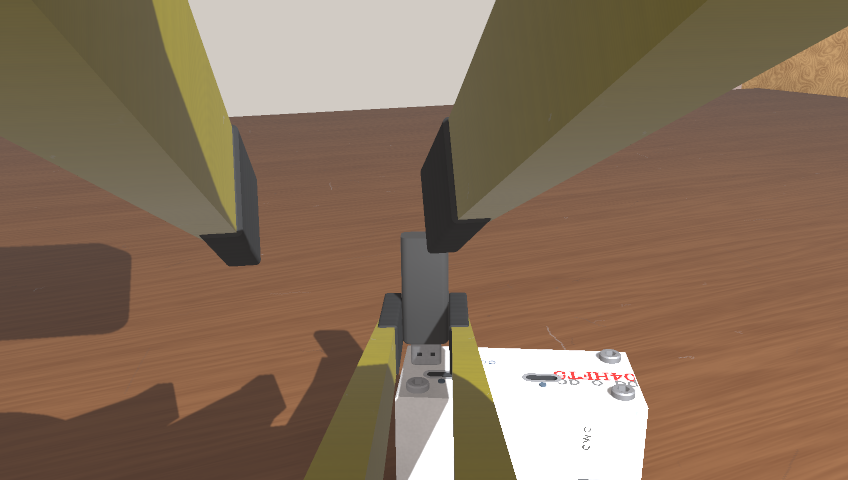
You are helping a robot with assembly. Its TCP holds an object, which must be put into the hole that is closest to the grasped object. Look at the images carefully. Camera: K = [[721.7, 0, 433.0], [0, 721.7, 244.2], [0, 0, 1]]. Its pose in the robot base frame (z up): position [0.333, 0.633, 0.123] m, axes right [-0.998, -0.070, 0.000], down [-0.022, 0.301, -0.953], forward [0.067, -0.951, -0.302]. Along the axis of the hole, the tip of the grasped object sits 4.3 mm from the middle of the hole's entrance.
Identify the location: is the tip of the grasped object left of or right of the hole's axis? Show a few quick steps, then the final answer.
Tip at [426, 363], hole at [442, 374]
Gap along the axis ≈ 4.3 mm
Pushed straight in, it lands at [426, 377]
Its miss has a component of 16.0 px left
Scale that way ≈ 3.6 px/mm
Offset = 16.0 / 3.6 = 4.4 mm
Answer: Left
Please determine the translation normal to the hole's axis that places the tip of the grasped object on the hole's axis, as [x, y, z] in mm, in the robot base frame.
[-4.3, -1.8, 0.0]
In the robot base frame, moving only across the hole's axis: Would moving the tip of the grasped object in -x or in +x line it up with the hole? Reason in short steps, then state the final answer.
Move right ≈ 4.4 mm, along [-1.00, -0.07, 0.00]
Move away from the camera ≈ 1.5 mm, along [0.07, -1.00, 0.00]
x: 4.4 × -1.0 + 1.5 × 0.07 = -4.3 mm
Answer: -x
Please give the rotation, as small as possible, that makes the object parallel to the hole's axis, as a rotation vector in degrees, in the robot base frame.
[-1, -1, 0]
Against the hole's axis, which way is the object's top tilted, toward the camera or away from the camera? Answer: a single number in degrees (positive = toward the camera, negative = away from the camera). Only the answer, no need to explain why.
-1
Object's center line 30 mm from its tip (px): [424, 259]
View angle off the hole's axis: 62°
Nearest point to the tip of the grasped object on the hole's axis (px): [442, 360]
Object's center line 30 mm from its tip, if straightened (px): [426, 259]
